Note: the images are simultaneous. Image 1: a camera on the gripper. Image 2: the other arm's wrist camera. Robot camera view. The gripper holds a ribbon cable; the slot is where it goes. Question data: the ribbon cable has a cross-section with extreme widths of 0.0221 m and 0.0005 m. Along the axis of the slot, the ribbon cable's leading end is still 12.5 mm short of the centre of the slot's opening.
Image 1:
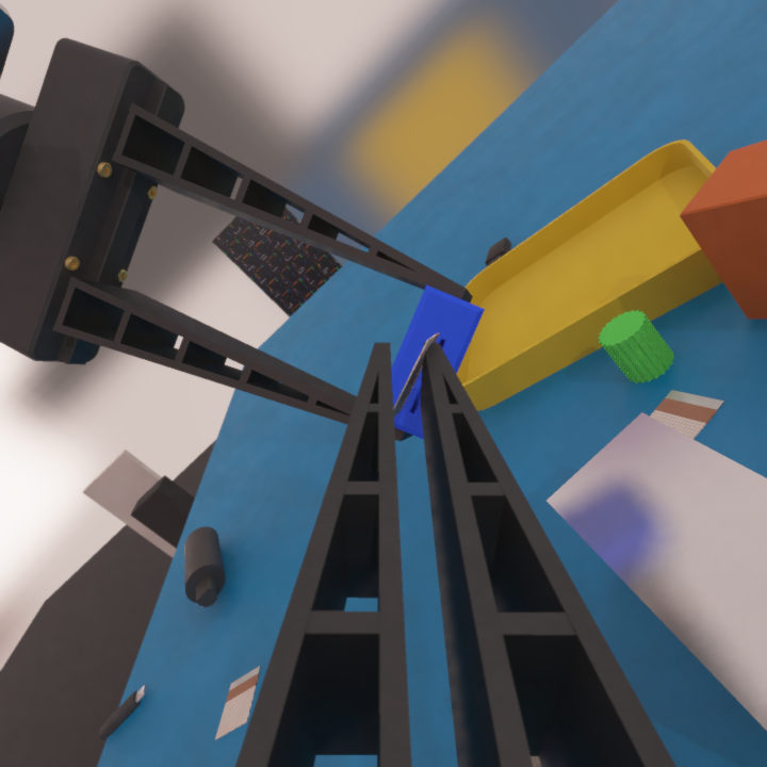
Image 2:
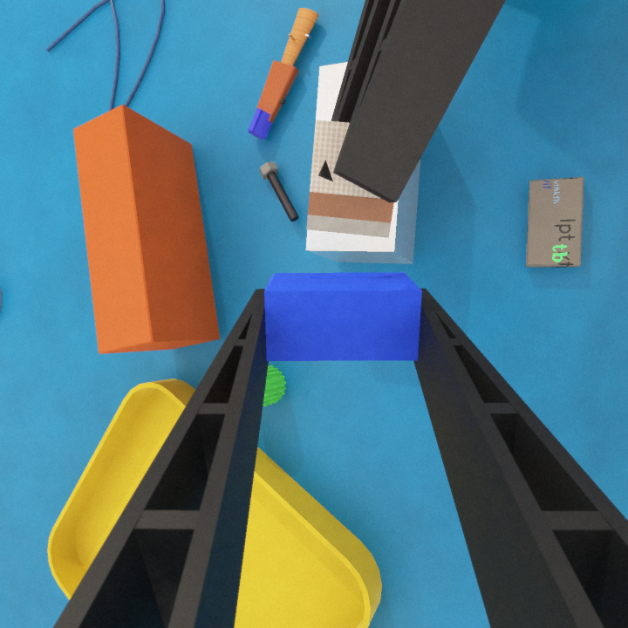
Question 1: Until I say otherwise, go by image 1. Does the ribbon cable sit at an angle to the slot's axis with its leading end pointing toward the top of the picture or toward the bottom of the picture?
up

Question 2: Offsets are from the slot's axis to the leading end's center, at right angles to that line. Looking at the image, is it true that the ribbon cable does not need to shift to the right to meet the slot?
No

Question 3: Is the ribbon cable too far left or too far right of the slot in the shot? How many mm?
Left, 2.4 mm

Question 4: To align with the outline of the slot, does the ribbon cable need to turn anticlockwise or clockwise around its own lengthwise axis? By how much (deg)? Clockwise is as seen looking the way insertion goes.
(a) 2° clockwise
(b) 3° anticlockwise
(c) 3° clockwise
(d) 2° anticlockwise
b

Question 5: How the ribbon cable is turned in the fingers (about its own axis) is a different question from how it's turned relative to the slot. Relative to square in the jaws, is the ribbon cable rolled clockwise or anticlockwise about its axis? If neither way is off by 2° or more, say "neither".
clockwise

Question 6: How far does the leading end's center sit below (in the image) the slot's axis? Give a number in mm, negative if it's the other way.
-2.9

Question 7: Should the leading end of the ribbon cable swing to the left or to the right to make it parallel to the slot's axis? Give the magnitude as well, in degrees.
left, 8°
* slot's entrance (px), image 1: (427, 377)
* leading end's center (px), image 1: (420, 370)
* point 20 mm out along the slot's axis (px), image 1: (430, 384)
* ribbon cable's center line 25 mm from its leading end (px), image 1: (406, 384)
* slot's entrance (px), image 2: (352, 276)
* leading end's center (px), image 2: (347, 233)
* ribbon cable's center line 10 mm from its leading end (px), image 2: (351, 195)
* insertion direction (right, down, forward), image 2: [0.01, 0.96, 0.27]
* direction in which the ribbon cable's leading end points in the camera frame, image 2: [-0.08, 0.92, 0.37]
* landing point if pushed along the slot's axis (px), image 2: (346, 279)
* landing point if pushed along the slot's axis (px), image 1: (419, 366)
